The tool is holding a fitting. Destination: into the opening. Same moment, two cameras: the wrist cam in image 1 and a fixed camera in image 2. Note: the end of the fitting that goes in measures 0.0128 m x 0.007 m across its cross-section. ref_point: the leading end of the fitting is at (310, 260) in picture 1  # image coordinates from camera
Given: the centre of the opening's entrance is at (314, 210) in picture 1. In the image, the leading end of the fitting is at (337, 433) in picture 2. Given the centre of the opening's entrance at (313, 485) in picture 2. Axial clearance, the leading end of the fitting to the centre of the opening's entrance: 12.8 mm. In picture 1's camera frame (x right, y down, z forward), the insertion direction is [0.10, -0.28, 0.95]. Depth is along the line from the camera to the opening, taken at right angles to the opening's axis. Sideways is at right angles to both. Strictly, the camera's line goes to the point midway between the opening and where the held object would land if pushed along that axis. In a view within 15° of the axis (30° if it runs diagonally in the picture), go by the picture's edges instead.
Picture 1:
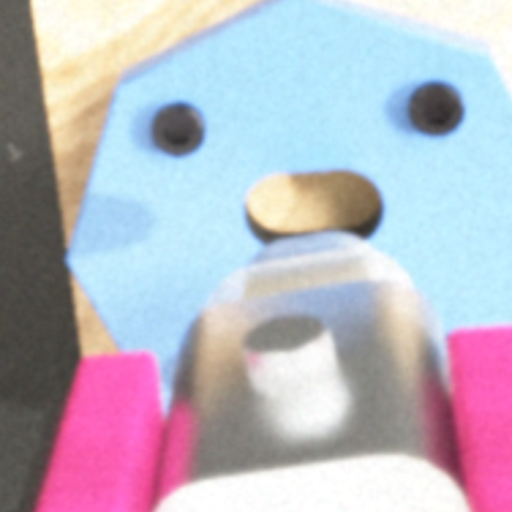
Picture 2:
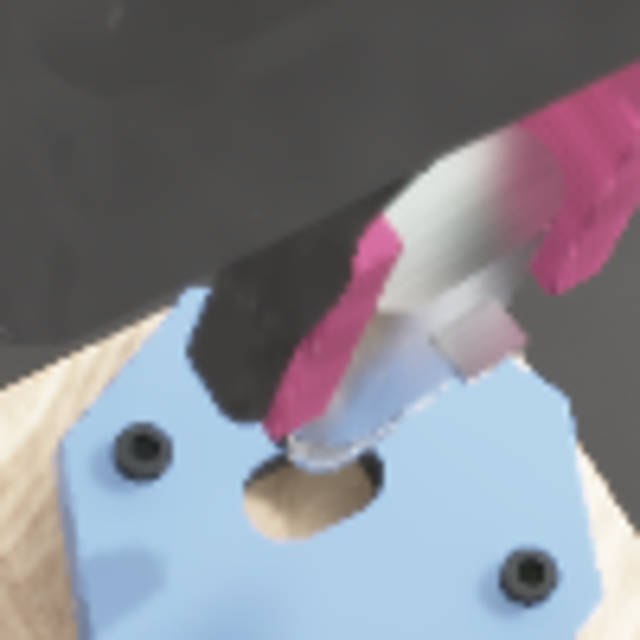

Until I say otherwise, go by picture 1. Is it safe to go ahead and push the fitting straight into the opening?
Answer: No. Turn the fitting 6° clockwise, as seen from its back end. Then guide it straight in.

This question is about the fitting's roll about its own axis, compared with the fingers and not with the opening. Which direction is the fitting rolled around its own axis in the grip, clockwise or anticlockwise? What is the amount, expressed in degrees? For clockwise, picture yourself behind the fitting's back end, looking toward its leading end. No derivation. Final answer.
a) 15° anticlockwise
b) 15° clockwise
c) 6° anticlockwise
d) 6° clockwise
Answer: c

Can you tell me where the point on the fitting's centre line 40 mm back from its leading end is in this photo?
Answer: (306, 482)

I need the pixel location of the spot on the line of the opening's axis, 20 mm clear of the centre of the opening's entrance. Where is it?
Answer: (312, 293)

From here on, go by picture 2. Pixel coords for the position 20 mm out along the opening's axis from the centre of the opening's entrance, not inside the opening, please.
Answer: (354, 402)

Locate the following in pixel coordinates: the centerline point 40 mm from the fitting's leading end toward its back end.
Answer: (427, 253)

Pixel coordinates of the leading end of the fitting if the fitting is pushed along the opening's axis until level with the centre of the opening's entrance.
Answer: (311, 486)

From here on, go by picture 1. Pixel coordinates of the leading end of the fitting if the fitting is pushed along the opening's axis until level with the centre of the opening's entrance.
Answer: (311, 210)

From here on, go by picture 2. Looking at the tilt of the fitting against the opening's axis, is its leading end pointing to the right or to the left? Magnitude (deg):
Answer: 0°
